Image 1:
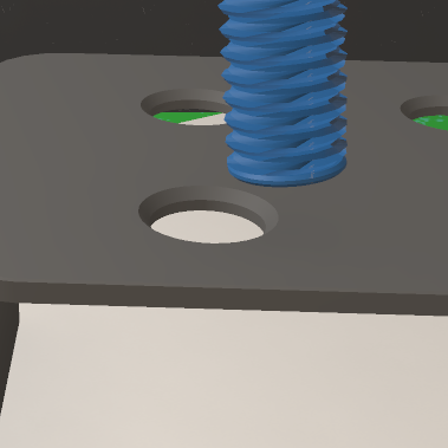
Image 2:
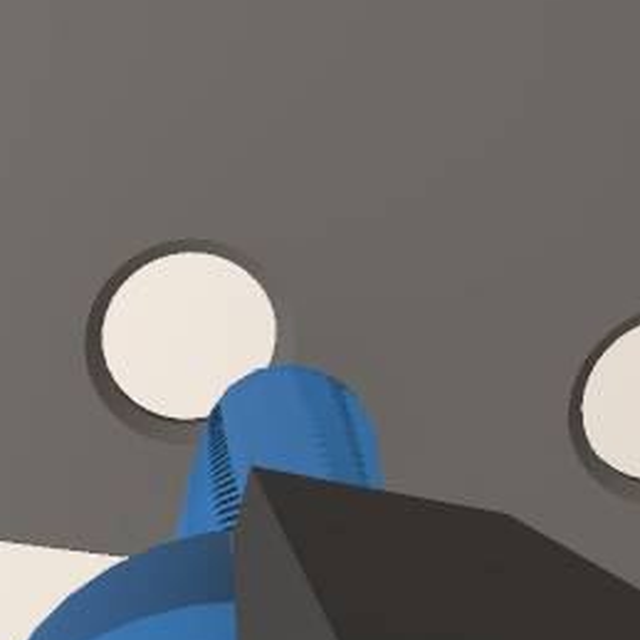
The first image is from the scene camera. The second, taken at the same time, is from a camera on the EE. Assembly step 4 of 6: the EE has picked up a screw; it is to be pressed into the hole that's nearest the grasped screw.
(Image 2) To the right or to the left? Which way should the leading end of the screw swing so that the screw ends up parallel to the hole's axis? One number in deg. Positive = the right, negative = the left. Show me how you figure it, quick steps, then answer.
Leading end at (287, 449)
10 mm back along its center line: (286, 469)
If it were straight, that would be at (295, 477)
The difference has a component of 7.2 px to the left
At about 9.35 px/mm, that's 7.2 / 9.35 = 0.8 mm
Its back end leans asin(0.8 / 10) = 5° that way, so its leading end points to the right
Answer: -5
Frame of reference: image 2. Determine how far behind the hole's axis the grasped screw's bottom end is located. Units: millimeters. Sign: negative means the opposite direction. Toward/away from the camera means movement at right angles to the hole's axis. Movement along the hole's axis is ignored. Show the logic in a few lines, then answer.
Image 2: leading end at (287, 449), hole at (189, 344)
Image 1: leading end at (286, 169), hole at (208, 212)
Let g be the gap along the axis, d the offset away from image 2's camera, and s the offset to the right in image 2
s ≈ 8.4 mm
In image 2 it looks 13.4 mm out along the axis: 0.26 g + 0.96 d - 0.06 s = 13.4
In image 1 it looks 7.9 mm out along the axis: 0.91 g - 0.37 d + 0.17 s = 7.9
Solving: g = 11.7 mm, d = 11.3 mm
Answer: 11.3
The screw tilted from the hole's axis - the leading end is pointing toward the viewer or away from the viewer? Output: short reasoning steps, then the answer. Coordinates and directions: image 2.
If it were straight, the screw would be seen about 18° from end-on
It's seen about 13° from end-on
Its back end leans 18 - 13 = 5° toward the viewer, so its leading end points away from the viewer
Answer: Away
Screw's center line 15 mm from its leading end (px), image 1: (284, 78)
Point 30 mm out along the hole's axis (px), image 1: (218, 44)
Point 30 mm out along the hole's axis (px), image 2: (201, 419)
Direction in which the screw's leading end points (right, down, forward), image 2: [0.14, -0.33, 0.93]
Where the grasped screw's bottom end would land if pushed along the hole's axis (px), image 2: (280, 419)
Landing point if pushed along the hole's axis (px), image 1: (280, 233)
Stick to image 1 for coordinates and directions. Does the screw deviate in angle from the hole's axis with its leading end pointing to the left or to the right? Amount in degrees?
Right, 7°
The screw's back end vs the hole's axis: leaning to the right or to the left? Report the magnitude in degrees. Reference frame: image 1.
Left, 7°
